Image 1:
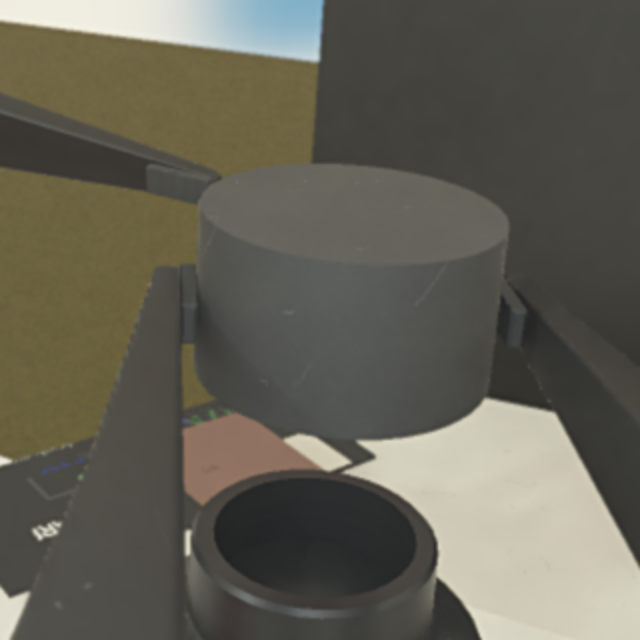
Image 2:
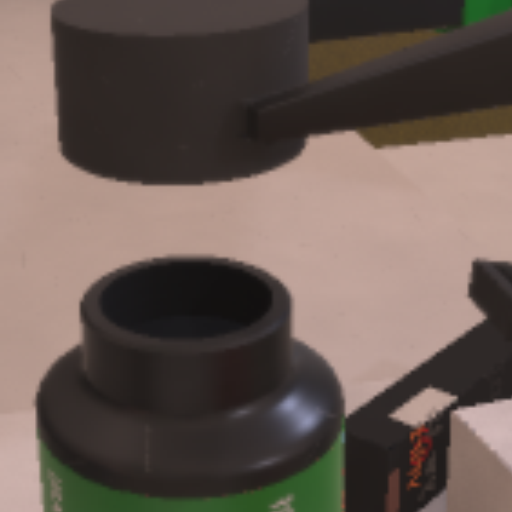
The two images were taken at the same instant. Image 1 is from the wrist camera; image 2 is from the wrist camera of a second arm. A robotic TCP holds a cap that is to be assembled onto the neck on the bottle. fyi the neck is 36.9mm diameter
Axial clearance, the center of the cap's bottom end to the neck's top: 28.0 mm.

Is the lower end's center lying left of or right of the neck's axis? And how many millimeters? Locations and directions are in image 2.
0.3 mm right
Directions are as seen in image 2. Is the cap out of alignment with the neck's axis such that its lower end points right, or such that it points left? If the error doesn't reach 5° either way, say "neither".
neither
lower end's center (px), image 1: [340, 366]
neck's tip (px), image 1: [315, 532]
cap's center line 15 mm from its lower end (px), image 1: [349, 266]
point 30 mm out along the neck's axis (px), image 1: [329, 349]
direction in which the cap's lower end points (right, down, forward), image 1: [-0.07, 0.95, 0.31]
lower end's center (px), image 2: [182, 141]
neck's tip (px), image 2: [185, 297]
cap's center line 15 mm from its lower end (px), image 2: [180, 54]
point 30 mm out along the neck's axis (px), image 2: [180, 134]
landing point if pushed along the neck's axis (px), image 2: [187, 292]
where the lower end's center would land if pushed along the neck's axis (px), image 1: [326, 538]
